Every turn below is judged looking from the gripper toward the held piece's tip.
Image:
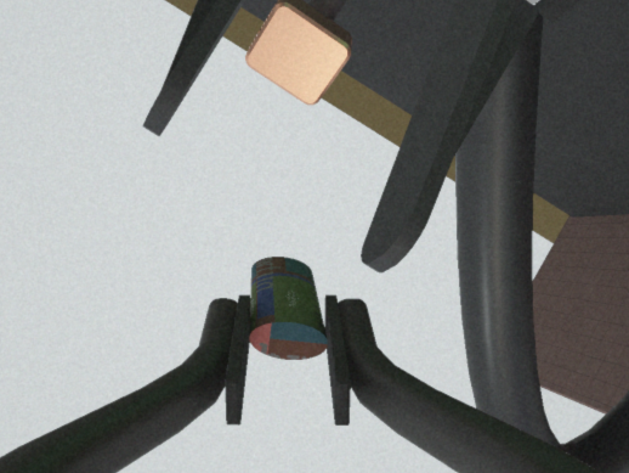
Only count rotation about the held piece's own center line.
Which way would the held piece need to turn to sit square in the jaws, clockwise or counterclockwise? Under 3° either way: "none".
counterclockwise
